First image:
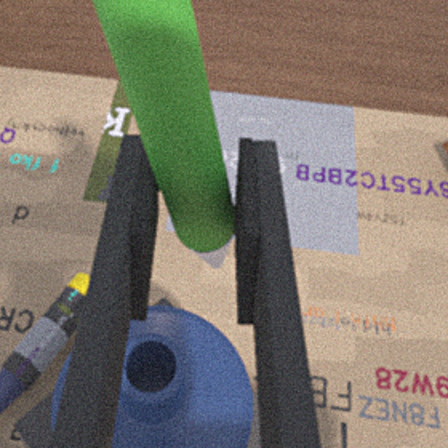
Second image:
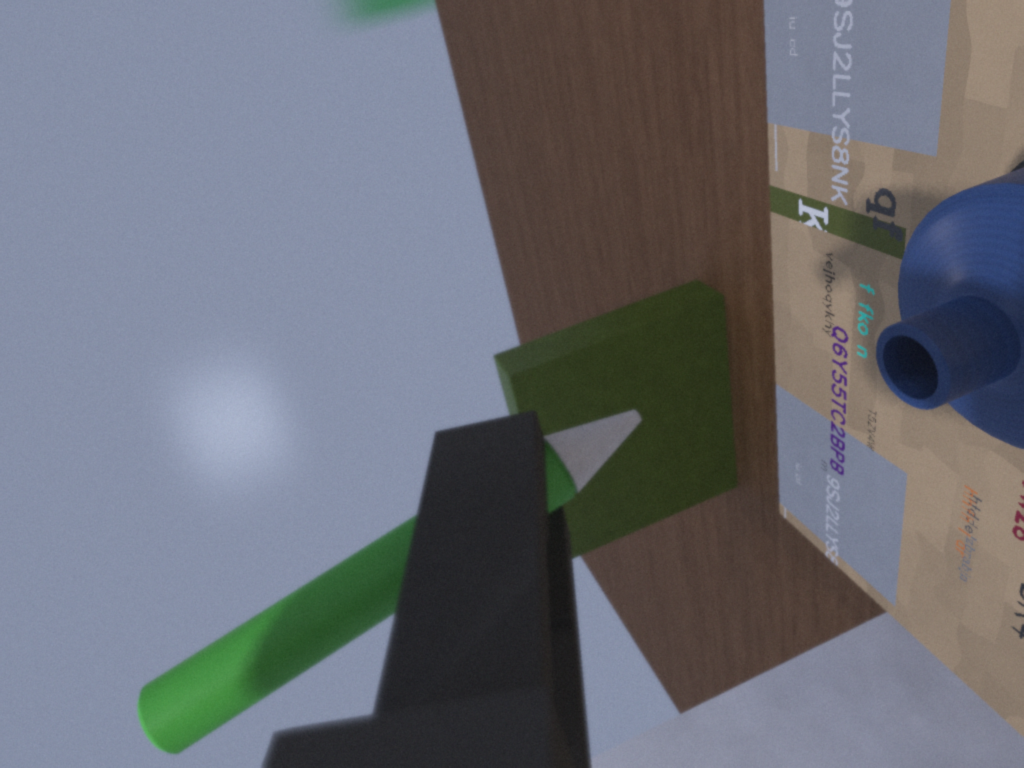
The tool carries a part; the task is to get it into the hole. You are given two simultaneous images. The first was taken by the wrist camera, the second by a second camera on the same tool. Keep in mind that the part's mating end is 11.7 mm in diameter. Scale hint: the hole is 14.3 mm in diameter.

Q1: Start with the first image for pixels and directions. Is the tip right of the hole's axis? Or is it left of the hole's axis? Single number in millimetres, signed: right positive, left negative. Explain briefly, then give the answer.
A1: Tip at [217, 263], hole at [150, 366]
Gap along the axis ≈ 62.2 mm
Pushed straight in, it lands at [207, 376]
Its miss has a component of 56.2 px right
Scale that way ≈ 3.61 px/mm
Offset = 56.2 / 3.61 = 15.6 mm
Final answer: 15.6
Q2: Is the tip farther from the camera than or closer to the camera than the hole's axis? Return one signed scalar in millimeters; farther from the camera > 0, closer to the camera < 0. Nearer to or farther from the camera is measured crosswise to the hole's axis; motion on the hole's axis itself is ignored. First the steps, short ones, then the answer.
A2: The first image: tip at [217, 263], hole at [150, 366]
The second image: tip at [637, 415], hole at [909, 367]
Let g be the gap along the axis, d the offset away from the first image's camera, and s the offset to the right in the first image
s ≈ 15.6 mm
In the first image it looks 18.4 mm out along the axis: 0.36 g + 0.93 d - 0.1 s = 18.4
In the second image it looks 42.2 mm out along the axis: 0.79 g + 0.5 d - 0.35 s = 42.2
Solving: g = 61.9 mm, d = -2.5 mm
Final answer: -2.5
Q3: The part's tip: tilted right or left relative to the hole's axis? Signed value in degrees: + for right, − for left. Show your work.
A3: Tip at [217, 263]
50 mm back along its center line: [176, 121]
If it were straight, that would be at [231, 106]
The difference has a component of 54.4 px left
At about 6.34 px/mm, that's 54.4 / 6.34 = 8.6 mm
Its rear end leans asin(8.6 / 50) = 10° that way, so its tip points right
Final answer: 10
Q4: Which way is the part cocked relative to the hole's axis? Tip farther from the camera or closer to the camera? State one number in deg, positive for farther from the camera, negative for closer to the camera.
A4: 3
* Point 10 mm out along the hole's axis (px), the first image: [150, 351]
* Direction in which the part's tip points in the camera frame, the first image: [0.14, 0.65, 0.74]
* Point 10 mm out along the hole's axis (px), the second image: [869, 384]
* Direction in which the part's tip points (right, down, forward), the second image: [0.84, -0.51, 0.16]
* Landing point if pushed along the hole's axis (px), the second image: [917, 301]
